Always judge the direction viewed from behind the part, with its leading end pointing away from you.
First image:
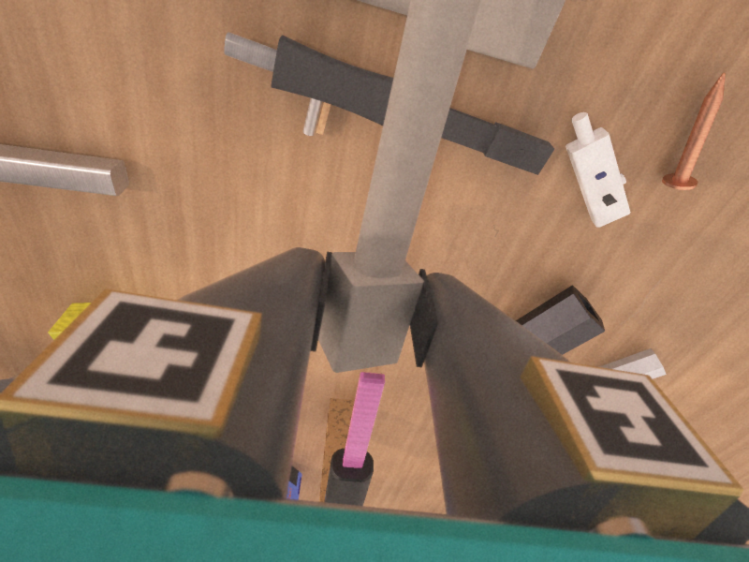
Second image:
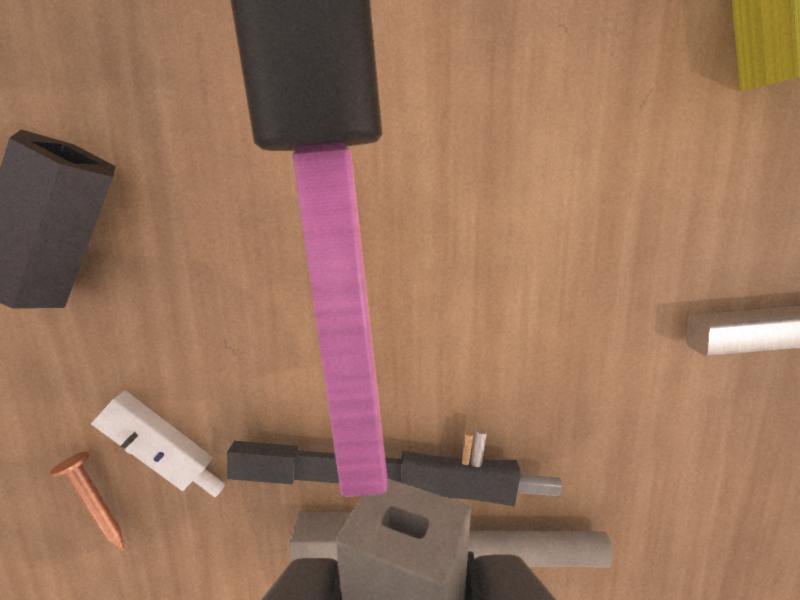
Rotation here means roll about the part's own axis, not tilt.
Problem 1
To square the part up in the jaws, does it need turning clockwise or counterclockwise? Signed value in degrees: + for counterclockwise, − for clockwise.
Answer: -23
